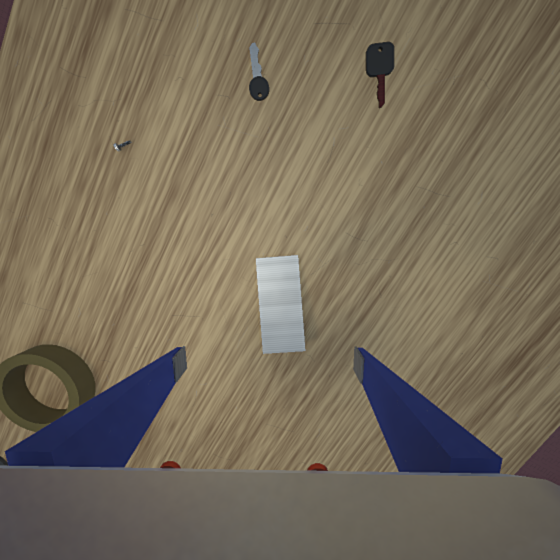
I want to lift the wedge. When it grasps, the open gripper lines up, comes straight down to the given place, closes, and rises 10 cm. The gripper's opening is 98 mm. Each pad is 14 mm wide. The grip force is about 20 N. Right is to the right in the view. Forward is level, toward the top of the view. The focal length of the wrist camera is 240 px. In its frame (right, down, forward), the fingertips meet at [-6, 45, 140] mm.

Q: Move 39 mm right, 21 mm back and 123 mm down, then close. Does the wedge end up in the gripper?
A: No.

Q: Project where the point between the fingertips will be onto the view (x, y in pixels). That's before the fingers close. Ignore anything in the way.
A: [312, 318]

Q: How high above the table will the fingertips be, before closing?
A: 7 mm
